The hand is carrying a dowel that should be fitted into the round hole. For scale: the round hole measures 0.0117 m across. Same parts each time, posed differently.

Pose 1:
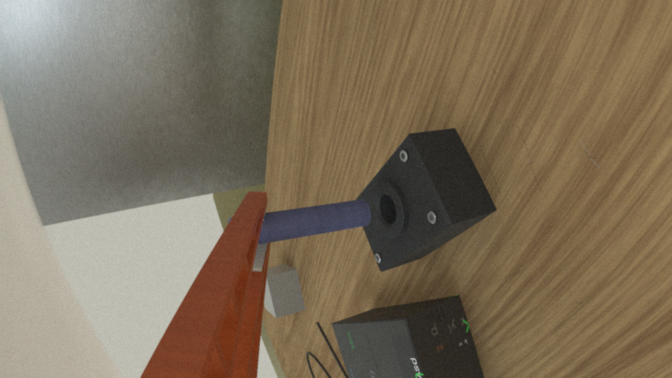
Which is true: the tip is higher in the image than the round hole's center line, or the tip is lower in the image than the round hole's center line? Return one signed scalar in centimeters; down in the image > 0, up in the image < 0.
-0.09

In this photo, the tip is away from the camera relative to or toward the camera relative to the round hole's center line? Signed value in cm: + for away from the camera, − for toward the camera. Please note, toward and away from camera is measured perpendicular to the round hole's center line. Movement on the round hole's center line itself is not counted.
-0.17
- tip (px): (363, 212)
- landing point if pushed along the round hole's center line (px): (387, 206)

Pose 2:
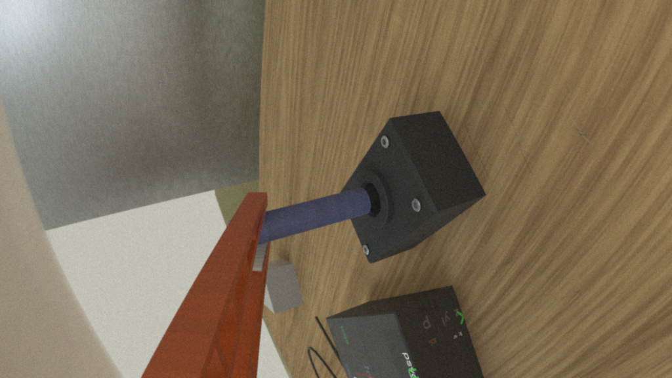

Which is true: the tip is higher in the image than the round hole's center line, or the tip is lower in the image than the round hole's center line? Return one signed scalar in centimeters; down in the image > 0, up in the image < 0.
0.00

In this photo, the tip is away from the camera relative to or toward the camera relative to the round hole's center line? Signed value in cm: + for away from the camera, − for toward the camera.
0.00
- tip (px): (363, 200)
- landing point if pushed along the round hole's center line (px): (370, 199)

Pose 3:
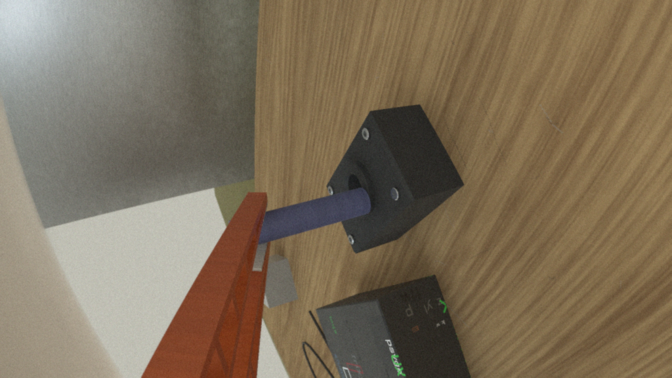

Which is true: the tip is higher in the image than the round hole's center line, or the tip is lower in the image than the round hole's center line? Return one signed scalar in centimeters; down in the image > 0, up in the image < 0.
0.50

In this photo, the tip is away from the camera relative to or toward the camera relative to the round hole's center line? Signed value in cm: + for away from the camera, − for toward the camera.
-0.70
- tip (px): (363, 200)
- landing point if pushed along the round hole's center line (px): (365, 200)

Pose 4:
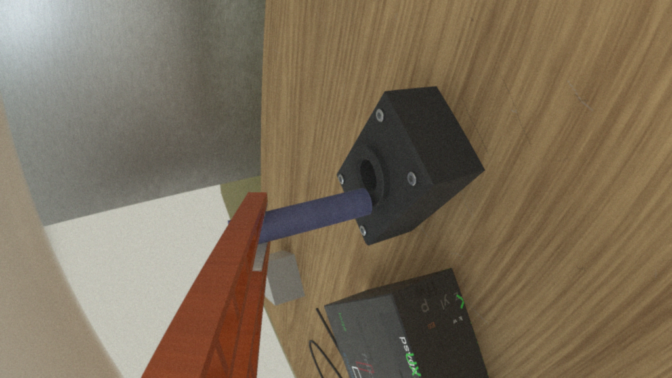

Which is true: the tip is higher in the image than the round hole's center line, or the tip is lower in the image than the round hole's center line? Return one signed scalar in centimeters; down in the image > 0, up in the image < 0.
0.87

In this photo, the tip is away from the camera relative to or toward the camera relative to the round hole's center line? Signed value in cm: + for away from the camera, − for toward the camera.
0.11
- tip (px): (365, 201)
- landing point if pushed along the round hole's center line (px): (370, 200)

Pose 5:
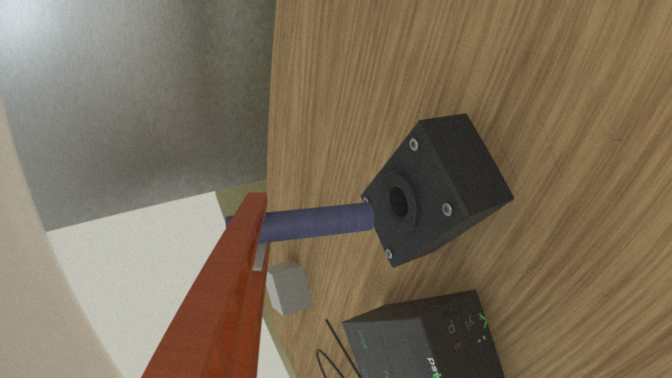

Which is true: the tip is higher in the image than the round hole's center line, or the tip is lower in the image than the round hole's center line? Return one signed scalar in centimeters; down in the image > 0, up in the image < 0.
0.19

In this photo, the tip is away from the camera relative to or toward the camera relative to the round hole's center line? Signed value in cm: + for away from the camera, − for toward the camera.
0.09
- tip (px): (369, 216)
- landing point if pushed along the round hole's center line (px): (396, 208)

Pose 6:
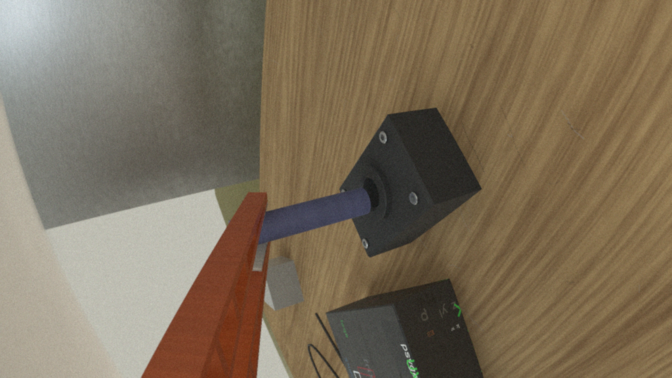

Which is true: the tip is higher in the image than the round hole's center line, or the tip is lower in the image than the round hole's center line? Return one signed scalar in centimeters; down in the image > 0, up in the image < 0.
0.21

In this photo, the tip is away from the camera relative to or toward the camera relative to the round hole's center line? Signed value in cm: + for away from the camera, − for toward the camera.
-0.32
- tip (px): (363, 200)
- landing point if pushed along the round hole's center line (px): (374, 197)

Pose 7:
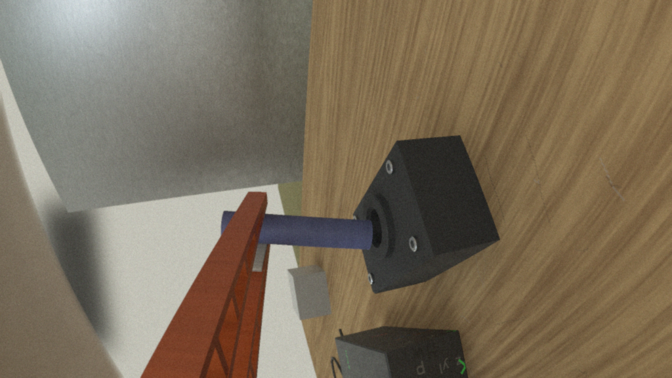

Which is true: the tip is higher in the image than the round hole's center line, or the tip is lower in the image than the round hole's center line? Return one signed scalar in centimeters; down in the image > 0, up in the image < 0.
0.23

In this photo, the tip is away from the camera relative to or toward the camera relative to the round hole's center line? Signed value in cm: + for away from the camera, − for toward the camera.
0.20
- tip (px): (369, 234)
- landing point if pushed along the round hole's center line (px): (372, 234)

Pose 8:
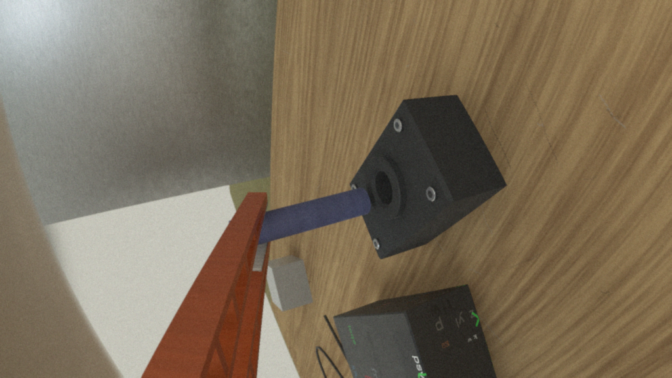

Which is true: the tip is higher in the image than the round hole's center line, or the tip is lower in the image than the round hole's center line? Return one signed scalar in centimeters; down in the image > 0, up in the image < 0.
0.28

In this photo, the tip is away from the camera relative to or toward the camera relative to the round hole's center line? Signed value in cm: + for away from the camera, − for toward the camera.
1.11
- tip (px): (363, 200)
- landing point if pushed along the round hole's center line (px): (368, 199)
